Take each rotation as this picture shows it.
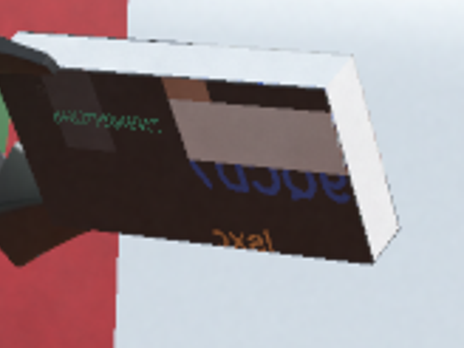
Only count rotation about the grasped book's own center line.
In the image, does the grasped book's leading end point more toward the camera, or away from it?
toward

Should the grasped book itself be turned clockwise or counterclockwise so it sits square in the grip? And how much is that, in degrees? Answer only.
counterclockwise, 18.6°

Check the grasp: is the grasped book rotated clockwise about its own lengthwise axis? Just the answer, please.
yes
